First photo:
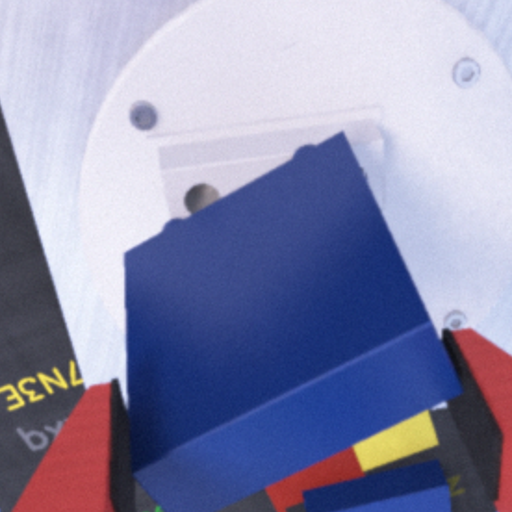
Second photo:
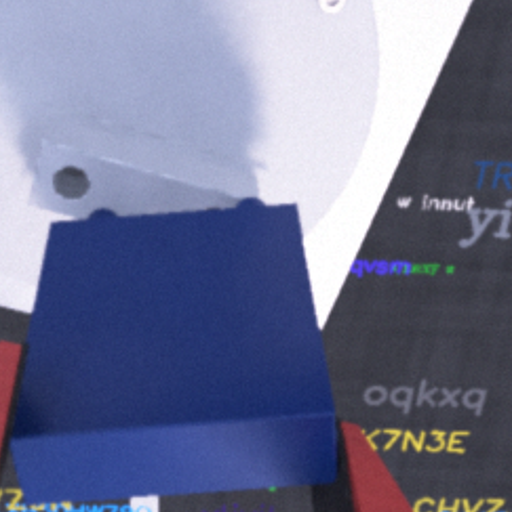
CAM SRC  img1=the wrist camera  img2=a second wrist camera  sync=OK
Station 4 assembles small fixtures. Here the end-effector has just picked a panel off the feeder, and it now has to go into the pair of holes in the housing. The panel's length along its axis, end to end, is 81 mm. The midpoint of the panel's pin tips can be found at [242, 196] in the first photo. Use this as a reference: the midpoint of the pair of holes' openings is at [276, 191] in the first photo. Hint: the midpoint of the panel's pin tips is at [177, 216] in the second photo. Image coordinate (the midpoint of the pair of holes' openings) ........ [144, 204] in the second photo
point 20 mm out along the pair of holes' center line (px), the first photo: [289, 235]
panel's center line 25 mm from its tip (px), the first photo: [255, 253]
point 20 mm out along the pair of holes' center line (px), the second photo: [141, 250]
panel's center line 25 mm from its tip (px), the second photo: [177, 276]
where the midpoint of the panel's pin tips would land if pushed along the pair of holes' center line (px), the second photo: [177, 214]
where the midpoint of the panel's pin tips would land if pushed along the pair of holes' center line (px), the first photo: [241, 195]
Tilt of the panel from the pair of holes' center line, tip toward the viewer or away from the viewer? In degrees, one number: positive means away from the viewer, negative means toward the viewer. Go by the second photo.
0
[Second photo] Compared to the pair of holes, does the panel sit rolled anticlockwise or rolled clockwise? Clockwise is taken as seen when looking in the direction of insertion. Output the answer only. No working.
anticlockwise
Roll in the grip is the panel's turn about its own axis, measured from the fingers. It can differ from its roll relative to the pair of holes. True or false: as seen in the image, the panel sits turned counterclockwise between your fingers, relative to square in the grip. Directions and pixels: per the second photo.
True
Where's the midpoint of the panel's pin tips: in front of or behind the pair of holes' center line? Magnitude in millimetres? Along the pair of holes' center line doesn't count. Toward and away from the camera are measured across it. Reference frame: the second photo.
2.1 mm behind
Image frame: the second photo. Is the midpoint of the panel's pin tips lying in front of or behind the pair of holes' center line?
behind
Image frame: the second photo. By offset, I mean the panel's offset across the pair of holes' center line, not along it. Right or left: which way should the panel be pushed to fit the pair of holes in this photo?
It should be pushed to the left.
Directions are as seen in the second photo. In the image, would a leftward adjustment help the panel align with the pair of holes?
Yes
